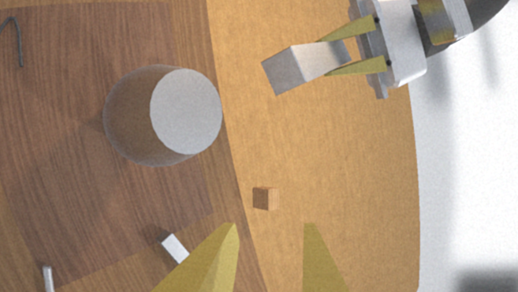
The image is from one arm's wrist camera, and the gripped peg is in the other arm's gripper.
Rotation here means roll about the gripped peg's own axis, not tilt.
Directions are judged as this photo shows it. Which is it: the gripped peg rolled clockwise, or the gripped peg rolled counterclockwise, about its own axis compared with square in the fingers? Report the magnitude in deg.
Counterclockwise, 9°

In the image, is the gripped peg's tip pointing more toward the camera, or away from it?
Toward
